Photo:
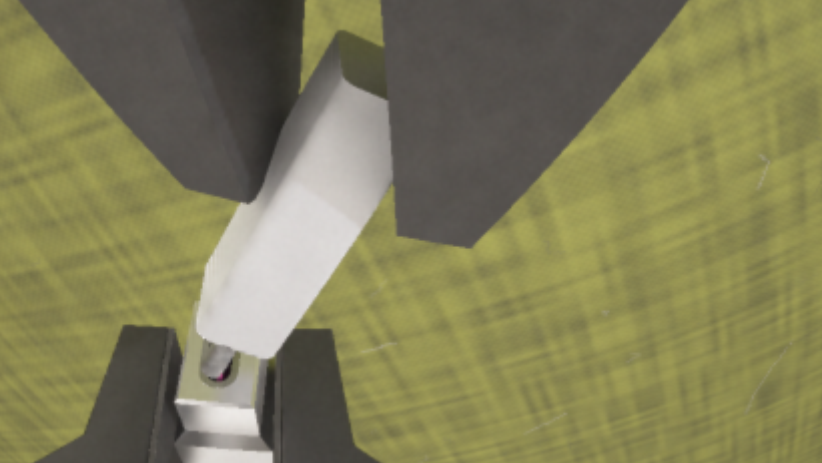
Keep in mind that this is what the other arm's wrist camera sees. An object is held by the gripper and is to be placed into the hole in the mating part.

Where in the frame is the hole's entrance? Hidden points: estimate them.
(221, 351)

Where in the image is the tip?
(212, 350)

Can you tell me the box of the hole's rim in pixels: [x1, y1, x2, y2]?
[206, 322, 236, 381]

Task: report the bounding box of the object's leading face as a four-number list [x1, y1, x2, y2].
[198, 323, 225, 379]

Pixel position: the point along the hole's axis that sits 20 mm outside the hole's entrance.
(198, 246)

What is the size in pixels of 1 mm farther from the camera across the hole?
6.9

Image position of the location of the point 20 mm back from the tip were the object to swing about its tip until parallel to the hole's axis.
(184, 233)

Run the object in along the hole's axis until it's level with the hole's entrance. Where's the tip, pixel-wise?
(218, 375)

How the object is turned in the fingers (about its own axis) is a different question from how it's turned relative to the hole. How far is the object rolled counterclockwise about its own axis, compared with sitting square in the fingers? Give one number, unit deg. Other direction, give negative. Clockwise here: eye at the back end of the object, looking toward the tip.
+21

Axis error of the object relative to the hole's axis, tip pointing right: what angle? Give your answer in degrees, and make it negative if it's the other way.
-29

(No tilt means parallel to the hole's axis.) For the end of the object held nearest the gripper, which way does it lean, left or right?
right

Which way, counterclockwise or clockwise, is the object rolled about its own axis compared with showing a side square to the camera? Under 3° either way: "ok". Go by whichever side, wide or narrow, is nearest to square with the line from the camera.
Counterclockwise

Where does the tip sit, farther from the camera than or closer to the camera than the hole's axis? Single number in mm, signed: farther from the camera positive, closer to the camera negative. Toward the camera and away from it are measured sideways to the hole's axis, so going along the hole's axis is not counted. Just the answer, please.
-3

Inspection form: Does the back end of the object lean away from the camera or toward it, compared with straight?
The back end leans 2° away from the camera.

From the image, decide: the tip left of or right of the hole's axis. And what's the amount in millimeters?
1 mm left

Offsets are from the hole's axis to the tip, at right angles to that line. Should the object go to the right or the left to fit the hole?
It should go to the right.
